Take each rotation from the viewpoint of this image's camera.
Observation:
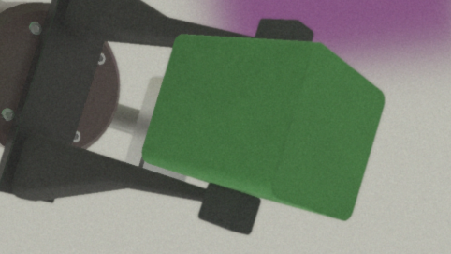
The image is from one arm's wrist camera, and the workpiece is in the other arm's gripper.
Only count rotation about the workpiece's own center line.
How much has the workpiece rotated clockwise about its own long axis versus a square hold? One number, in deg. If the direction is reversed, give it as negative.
0
